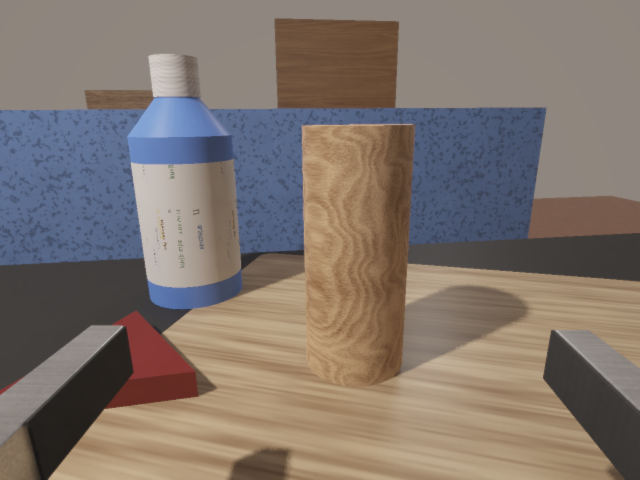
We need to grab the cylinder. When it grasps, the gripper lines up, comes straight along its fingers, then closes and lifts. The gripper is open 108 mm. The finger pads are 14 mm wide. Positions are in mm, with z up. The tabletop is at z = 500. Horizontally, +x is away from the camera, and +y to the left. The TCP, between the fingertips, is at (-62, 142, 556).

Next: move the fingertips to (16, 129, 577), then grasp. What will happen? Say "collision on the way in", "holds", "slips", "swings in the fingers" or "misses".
holds
